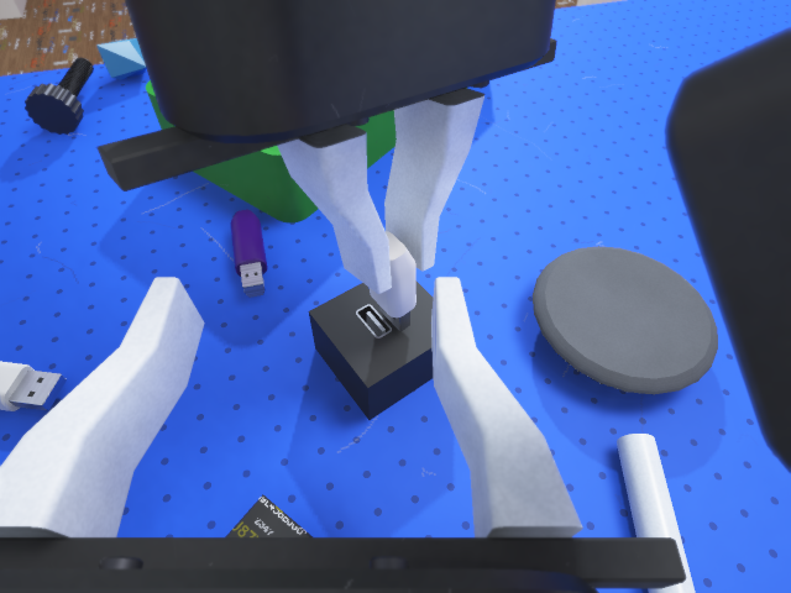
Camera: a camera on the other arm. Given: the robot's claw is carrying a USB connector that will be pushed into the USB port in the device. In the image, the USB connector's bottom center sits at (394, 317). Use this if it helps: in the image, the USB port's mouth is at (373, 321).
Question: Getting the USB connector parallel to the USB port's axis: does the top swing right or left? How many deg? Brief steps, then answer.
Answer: Bottom at (394, 317)
20 mm back along its center line: (391, 283)
If it were straight, that would be at (396, 279)
The difference has a component of 4.4 px left
At about 3.25 px/mm, that's 4.4 / 3.25 = 1.4 mm
Its top leans asin(1.4 / 20) = 4° that way, so its bottom points right
Answer: Right, 4 degrees

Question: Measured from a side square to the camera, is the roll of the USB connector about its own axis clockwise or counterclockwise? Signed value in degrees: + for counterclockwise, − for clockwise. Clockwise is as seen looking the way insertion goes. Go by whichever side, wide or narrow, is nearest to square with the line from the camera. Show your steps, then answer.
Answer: Across its bottom, its midline runs from (389, 320) to (399, 313)
Square to the camera, that would run from (388, 317) to (401, 316)
So it's rolled about 34° counterclockwise
Answer: 34

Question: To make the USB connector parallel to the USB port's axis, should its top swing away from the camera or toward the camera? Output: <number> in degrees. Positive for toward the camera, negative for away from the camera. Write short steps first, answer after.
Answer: Bottom at (394, 317)
20 mm back along its center line: (391, 283)
If it were straight, that would be at (396, 279)
The difference has a component of 4.4 px toward the camera
At about 2.5 px/mm, that's 4.4 / 2.5 = 1.8 mm
Its top leans asin(1.8 / 20) = 5° that way, so its bottom points away from the camera
Answer: -5

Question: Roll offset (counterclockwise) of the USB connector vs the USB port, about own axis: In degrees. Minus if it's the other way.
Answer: 2
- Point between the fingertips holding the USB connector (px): (388, 266)
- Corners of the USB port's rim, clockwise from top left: (356, 312), (369, 305), (390, 329), (378, 337)
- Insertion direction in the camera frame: [-0.03, 0.62, 0.78]
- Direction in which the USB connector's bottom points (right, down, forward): [0.03, 0.55, 0.84]
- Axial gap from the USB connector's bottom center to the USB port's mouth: 2.0 mm
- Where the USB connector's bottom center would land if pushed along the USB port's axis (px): (394, 320)
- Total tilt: 6 degrees
